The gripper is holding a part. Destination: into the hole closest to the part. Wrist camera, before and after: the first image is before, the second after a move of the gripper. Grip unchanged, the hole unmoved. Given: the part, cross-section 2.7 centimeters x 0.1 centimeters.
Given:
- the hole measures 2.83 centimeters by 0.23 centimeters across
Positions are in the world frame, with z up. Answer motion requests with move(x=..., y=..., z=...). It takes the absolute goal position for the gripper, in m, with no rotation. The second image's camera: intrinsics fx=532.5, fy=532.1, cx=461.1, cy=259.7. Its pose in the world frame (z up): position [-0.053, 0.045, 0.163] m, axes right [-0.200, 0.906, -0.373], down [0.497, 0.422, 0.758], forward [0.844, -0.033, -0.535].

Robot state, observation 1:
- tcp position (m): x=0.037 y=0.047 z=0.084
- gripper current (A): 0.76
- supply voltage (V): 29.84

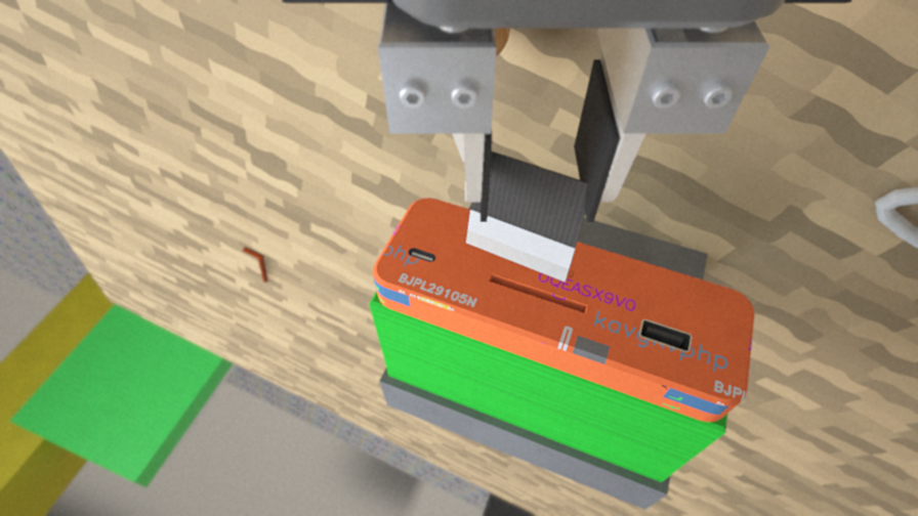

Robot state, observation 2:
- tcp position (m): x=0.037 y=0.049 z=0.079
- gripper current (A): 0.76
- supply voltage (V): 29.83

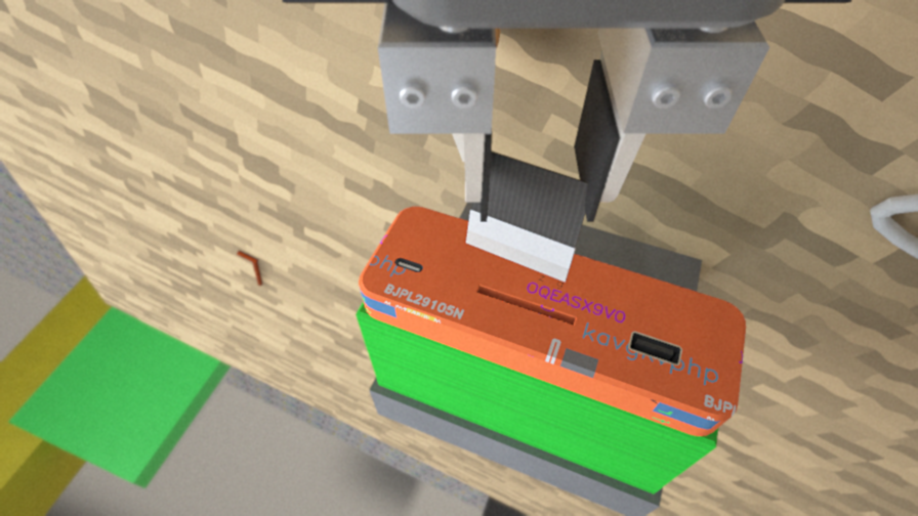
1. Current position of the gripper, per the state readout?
x=0.037 y=0.049 z=0.079
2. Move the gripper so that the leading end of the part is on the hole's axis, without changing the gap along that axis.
move(x=0.036, y=0.053, z=0.078)
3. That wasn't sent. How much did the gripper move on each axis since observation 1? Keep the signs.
x=0.000 y=0.002 z=-0.005
